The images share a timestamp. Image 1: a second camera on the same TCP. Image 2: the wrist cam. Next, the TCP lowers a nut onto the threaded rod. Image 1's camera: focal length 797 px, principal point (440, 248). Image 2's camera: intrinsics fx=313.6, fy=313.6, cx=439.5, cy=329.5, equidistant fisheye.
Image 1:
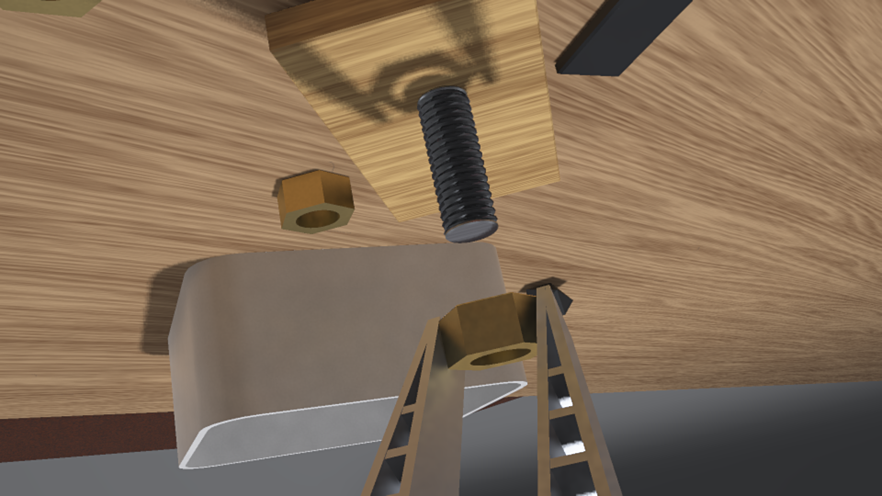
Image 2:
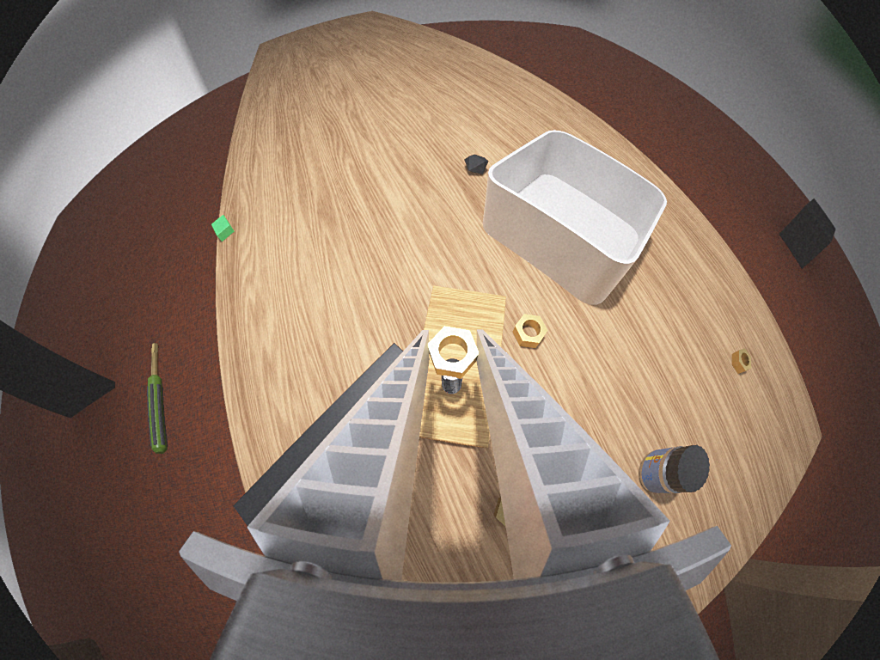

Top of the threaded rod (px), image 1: (472, 233)
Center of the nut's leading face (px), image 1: (489, 309)
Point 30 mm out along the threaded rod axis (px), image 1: (503, 372)
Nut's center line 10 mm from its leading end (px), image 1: (500, 356)
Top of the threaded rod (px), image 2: (452, 368)
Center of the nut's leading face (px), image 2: (452, 356)
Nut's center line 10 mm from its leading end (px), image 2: (453, 348)
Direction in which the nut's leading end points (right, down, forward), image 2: [0.03, 0.41, 0.91]
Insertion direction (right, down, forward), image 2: [0.03, 0.41, 0.91]
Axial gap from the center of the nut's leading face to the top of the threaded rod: 16.6 mm
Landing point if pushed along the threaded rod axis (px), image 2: (452, 367)
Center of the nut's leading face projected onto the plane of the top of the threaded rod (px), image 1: (472, 234)
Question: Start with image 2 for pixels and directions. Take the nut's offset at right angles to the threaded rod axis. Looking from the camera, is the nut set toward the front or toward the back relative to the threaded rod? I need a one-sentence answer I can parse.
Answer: It is set toward the back.
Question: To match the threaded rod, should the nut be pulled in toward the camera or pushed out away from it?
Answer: Pulled in
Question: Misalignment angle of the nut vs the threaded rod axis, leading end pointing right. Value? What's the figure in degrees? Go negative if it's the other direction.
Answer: 0
